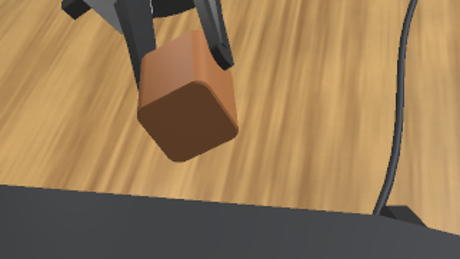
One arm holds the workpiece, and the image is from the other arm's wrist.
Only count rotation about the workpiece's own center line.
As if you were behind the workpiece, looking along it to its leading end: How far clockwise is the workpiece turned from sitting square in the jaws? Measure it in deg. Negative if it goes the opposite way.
-5
